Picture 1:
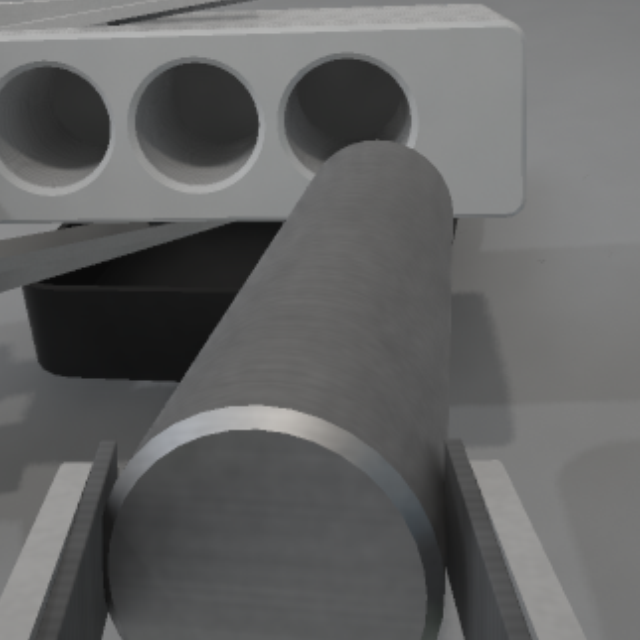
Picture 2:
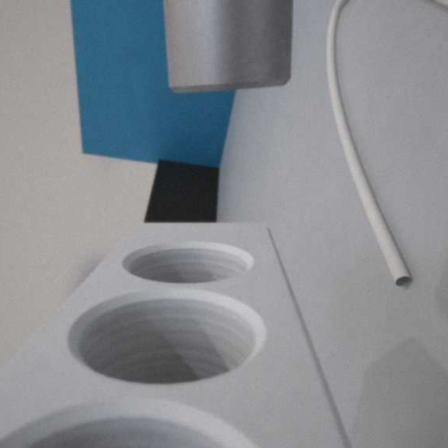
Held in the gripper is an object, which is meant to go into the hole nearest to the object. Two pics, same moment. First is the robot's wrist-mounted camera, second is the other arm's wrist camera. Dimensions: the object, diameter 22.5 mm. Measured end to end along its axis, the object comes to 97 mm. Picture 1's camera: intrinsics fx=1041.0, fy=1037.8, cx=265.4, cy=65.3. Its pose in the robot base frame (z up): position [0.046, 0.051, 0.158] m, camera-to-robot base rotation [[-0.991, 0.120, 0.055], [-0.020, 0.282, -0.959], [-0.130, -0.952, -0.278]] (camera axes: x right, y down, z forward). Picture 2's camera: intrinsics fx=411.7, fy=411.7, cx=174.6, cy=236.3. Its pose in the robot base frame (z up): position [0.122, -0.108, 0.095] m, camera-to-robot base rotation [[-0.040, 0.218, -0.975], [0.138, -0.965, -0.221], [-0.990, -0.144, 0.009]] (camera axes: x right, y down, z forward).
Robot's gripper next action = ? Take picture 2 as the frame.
Swing the object's rear end 5° away from the viewer, pivoting on its tip. Move the object 8.2 mm to the left and 4.6 mm toward the viewer. Then slide it straight in.
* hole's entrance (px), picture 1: (347, 122)
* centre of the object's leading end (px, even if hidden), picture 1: (379, 210)
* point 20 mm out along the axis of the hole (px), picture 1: (346, 144)
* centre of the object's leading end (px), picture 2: (228, 88)
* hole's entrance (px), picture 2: (187, 259)
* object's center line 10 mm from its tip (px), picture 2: (227, 29)
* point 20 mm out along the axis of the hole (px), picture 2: (185, 157)
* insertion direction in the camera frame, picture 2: [0.03, 0.96, 0.26]
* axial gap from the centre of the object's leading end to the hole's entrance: 32.2 mm
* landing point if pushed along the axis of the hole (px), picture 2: (227, 252)
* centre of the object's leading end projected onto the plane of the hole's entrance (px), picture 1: (375, 164)

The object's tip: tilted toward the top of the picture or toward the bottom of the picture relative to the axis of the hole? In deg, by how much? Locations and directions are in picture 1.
down, 1°

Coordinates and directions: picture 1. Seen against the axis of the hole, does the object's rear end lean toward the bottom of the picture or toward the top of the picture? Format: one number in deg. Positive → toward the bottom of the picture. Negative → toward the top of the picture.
-1
